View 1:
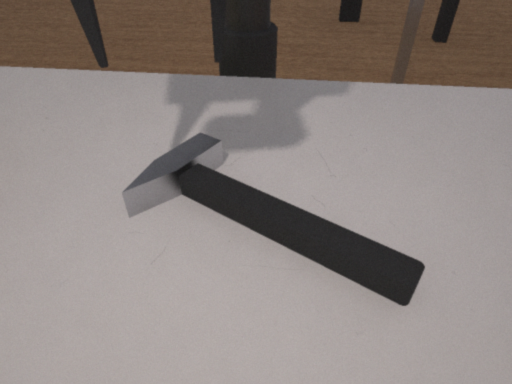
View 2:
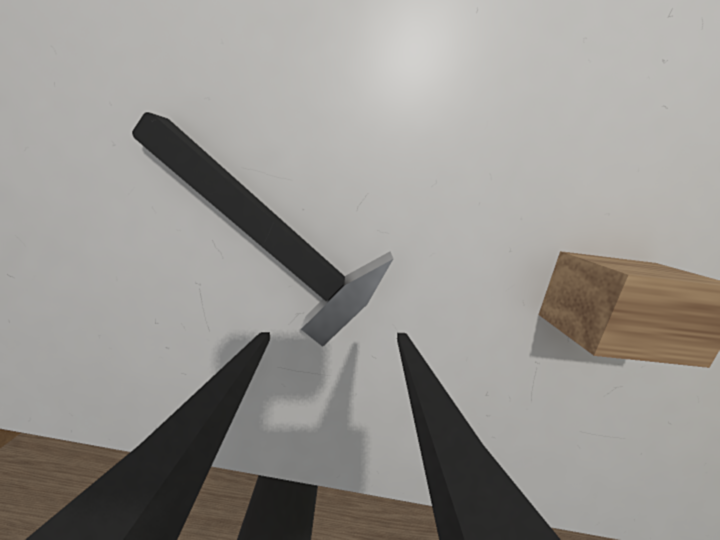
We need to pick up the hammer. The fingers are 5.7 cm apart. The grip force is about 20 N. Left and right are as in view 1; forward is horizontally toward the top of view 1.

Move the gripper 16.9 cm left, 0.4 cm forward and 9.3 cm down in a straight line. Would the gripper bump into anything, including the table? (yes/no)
yes
